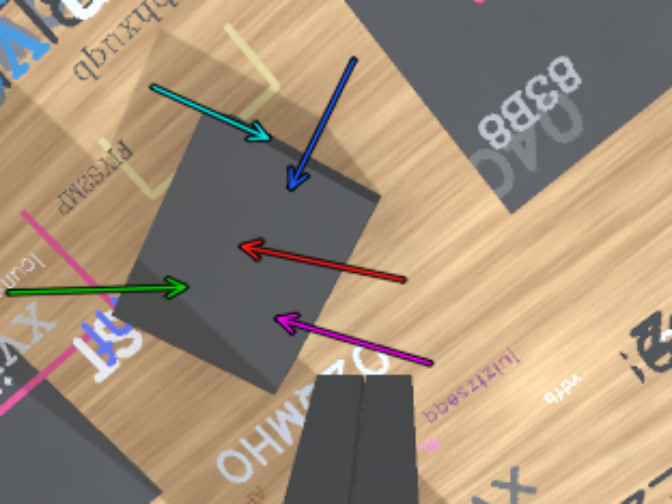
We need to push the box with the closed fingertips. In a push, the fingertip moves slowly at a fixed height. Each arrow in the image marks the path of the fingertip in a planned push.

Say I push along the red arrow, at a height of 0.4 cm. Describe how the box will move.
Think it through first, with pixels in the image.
The push goes from [403, 280] to [242, 246].
In the image, it goes mostly left.
The center of mass is at [254, 252]. Projected to the push's height, it's at [262, 247].
The push's line passes through the center of mass.
Pushing left, through the center of mass, slides it with almost no turn.
Answer: It slides along with almost no turn.
